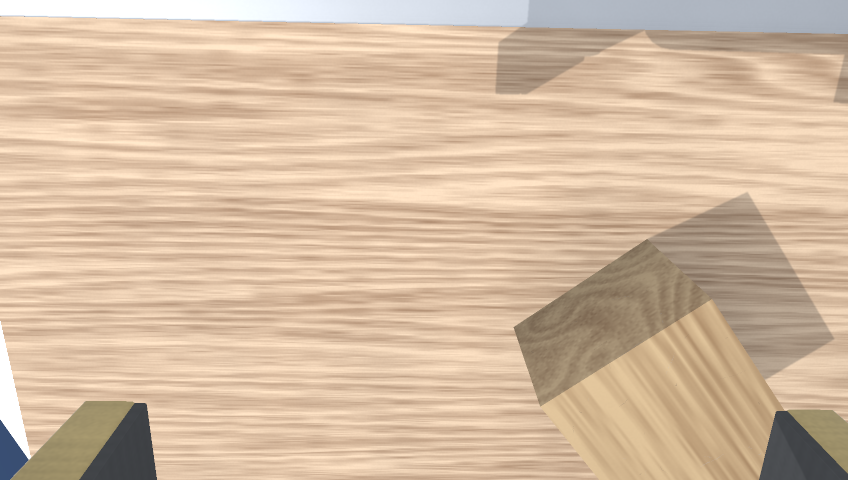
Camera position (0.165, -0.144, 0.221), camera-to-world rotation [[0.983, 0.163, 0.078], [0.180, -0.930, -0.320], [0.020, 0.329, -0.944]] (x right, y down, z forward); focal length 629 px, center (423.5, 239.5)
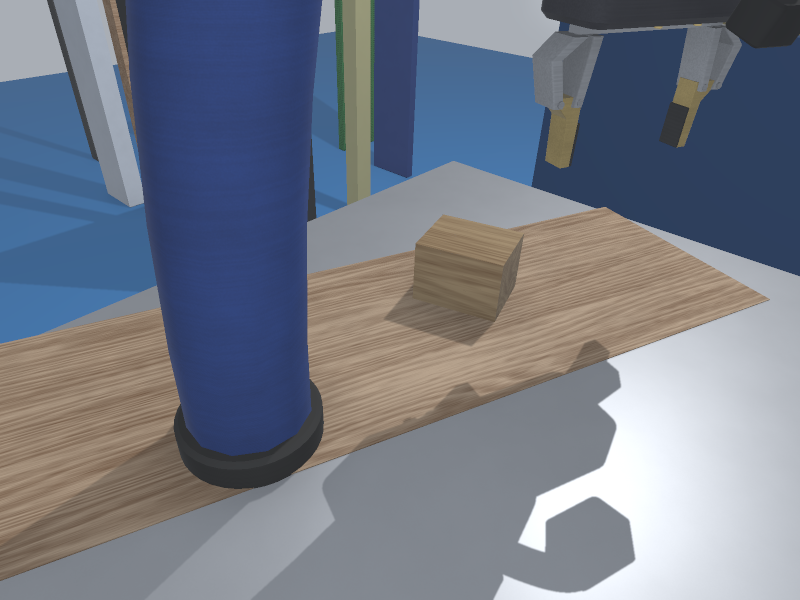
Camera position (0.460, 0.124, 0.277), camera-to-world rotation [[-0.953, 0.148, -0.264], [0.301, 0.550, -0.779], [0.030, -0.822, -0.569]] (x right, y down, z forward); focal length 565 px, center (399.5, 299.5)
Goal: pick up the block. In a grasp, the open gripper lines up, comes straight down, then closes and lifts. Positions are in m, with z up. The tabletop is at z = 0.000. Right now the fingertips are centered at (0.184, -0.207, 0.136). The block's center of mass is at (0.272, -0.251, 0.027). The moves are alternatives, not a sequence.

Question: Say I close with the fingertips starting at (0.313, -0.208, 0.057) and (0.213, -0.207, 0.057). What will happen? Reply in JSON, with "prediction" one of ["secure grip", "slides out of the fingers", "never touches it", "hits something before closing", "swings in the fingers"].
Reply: {"prediction": "never touches it"}

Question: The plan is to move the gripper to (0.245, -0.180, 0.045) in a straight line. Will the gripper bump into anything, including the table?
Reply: No

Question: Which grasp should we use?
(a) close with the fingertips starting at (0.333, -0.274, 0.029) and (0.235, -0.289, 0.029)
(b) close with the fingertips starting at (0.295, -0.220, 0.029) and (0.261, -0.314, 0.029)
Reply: (b)
